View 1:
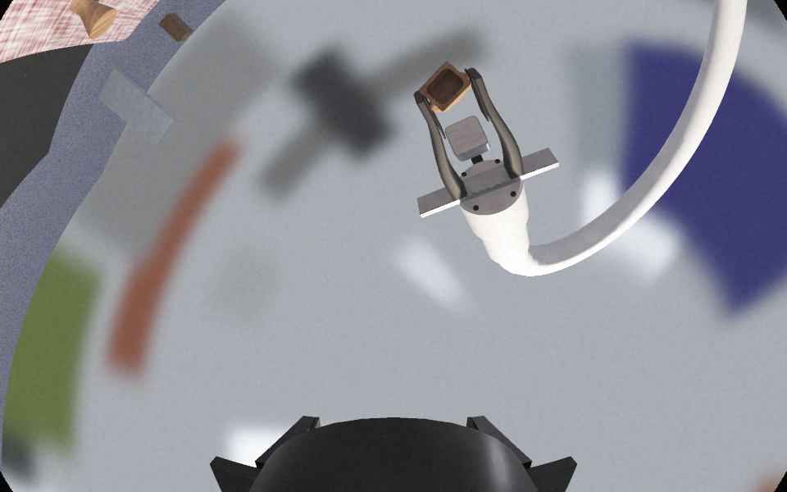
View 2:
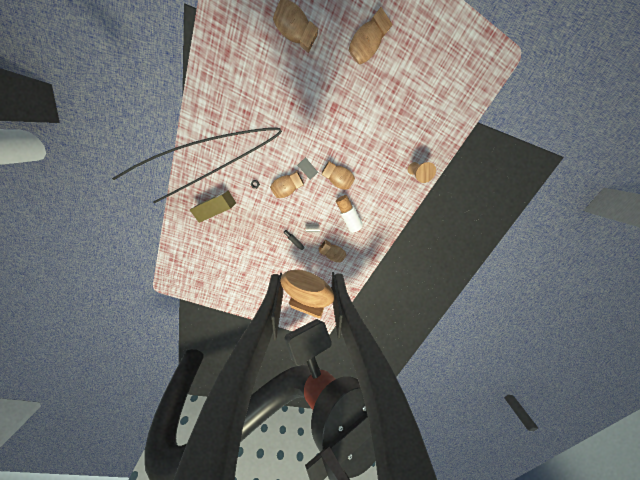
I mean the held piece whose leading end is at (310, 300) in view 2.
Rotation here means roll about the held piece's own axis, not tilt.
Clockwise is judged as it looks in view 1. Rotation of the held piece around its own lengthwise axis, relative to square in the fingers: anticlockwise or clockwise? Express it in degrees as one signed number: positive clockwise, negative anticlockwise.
-22
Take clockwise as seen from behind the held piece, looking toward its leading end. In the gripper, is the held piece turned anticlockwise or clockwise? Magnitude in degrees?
22 degrees clockwise
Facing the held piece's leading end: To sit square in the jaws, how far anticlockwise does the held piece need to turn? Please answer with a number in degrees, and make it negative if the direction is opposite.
-22
